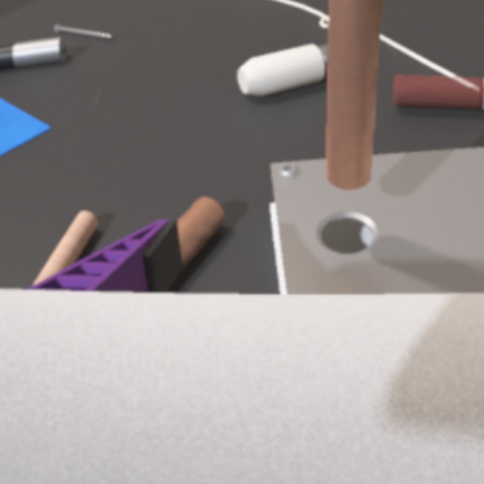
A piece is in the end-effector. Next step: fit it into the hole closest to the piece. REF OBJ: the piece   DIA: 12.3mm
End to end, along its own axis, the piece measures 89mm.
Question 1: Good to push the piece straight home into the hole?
Yes. It's lined up and straight, so push it straight in.
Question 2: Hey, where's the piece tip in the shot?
(348, 179)
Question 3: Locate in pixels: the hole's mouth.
(347, 232)
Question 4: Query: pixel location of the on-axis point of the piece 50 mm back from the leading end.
(355, 14)
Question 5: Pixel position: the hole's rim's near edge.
(346, 251)
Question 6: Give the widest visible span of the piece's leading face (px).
35 px
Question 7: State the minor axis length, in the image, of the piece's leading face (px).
22 px
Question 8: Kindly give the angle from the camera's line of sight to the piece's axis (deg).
50 deg
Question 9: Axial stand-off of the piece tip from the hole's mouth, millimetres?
21 mm
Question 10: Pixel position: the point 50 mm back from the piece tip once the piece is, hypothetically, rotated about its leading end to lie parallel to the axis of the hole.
(355, 14)
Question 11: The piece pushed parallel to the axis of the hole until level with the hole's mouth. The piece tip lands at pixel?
(347, 232)
